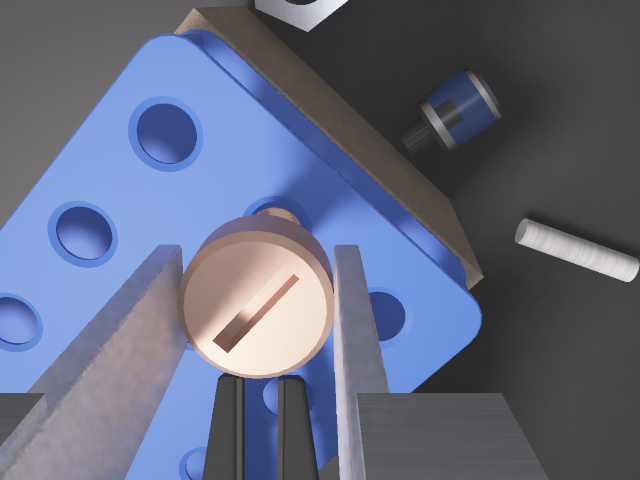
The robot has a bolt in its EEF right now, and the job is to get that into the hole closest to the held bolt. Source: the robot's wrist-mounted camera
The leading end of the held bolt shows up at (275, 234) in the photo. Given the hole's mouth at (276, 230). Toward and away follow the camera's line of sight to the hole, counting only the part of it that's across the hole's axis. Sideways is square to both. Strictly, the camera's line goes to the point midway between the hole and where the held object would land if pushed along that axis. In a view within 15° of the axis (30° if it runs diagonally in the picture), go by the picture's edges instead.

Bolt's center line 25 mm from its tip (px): (268, 261)
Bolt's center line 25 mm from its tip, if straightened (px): (262, 270)
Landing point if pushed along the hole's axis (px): (276, 231)
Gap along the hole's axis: 2.3 mm
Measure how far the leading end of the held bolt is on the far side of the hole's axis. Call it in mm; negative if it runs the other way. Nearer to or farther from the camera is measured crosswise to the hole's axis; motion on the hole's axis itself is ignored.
0.2
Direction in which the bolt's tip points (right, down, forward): [0.00, -0.27, 0.96]
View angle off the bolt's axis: 15°
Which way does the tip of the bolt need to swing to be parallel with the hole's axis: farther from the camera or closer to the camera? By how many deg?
6° closer
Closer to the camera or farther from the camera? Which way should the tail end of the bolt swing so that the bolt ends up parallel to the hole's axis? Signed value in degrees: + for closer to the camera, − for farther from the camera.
-6
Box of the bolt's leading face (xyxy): [249, 208, 301, 259]
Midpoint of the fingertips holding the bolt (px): (259, 295)
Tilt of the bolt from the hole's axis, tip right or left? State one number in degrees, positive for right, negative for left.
-1
